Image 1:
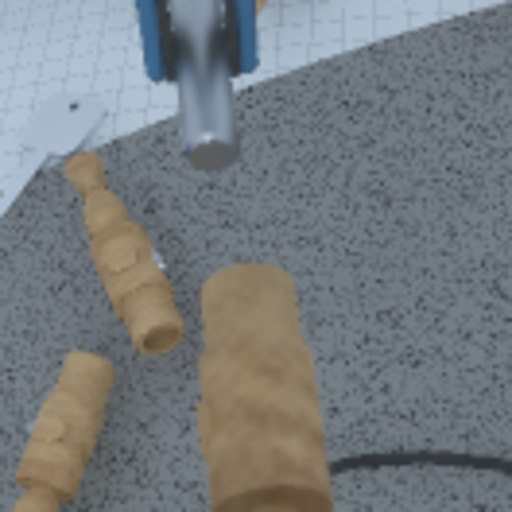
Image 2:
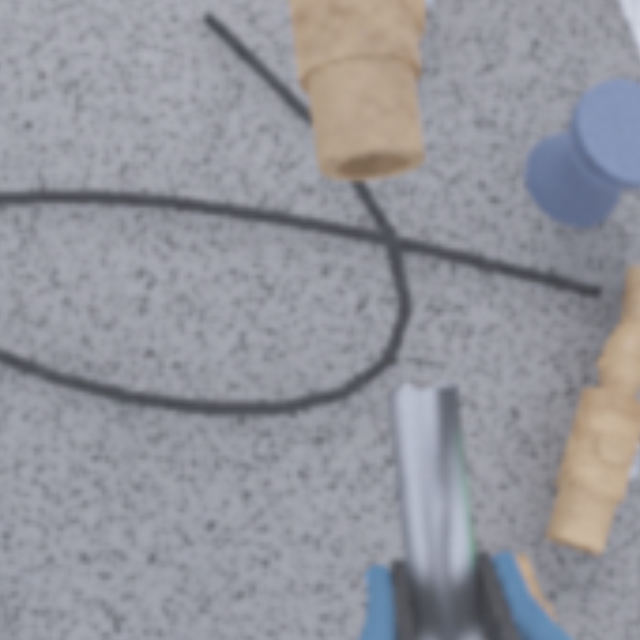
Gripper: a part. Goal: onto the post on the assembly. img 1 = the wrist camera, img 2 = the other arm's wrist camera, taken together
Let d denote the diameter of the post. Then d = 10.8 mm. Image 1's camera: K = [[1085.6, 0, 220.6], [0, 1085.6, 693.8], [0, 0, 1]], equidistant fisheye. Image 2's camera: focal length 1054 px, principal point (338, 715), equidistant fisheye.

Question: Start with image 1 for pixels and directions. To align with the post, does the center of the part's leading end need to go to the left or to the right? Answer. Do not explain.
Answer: left
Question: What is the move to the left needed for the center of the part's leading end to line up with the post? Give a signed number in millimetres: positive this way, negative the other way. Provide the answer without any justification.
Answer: 3.4
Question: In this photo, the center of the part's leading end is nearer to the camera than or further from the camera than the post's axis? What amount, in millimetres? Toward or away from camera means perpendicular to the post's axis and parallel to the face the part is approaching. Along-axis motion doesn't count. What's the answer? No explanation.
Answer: 1.3 mm nearer
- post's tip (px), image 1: (212, 156)
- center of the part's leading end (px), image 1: (247, 290)
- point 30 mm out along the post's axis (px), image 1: (226, 278)
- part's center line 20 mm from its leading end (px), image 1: (258, 389)
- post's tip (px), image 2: (421, 384)
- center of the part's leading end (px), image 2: (372, 166)
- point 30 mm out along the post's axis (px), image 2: (398, 191)
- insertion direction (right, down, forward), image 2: [0.12, 0.97, 0.23]
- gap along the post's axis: 34.1 mm
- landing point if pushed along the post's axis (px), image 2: (399, 386)
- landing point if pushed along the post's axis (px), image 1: (230, 149)
